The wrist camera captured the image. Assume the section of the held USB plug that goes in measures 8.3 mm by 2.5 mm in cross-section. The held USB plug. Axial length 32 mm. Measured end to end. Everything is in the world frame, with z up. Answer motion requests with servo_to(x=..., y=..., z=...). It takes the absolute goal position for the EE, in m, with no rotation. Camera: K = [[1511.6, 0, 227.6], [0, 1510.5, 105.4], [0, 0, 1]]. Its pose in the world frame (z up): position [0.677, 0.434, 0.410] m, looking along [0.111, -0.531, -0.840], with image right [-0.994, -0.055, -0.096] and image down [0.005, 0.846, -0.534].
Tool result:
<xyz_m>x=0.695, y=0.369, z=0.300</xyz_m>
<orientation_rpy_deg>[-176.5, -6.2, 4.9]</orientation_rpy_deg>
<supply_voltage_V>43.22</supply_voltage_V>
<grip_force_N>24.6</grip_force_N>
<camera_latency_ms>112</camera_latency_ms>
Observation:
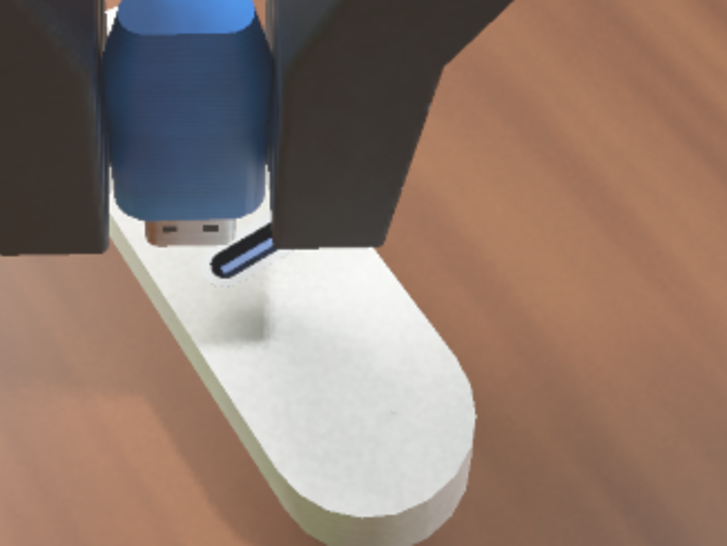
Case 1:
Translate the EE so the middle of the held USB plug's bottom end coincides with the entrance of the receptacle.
servo_to(x=0.690, y=0.367, z=0.293)
